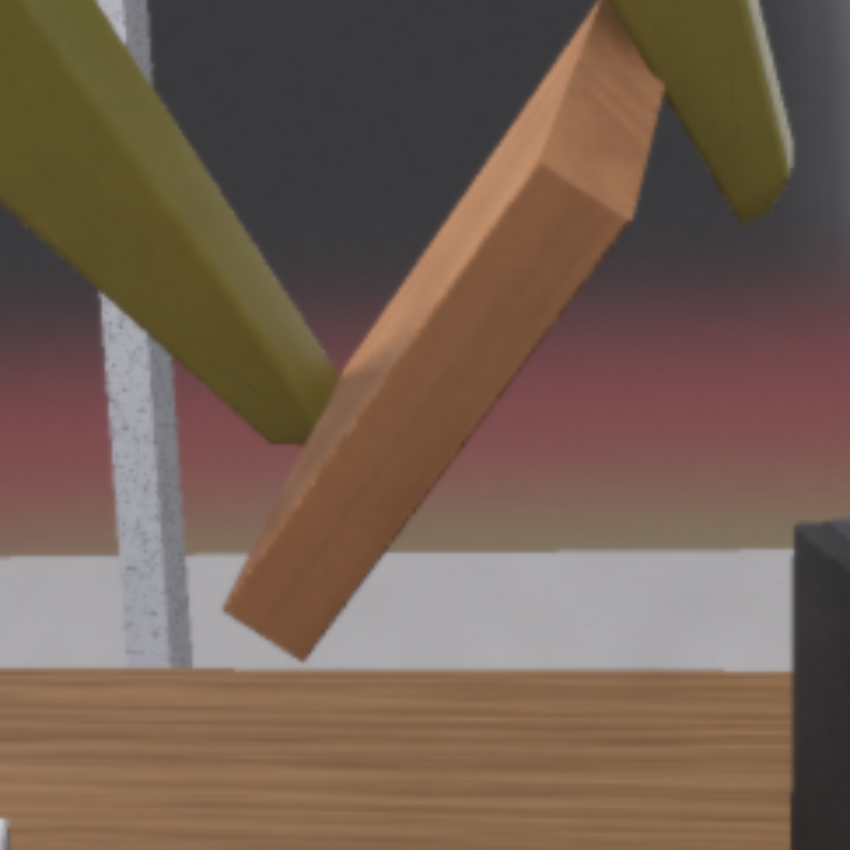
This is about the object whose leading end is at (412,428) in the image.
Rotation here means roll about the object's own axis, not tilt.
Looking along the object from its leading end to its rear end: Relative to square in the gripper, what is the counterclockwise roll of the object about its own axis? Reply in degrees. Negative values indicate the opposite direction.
26
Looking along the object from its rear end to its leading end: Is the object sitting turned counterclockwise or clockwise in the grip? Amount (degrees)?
clockwise, 26°
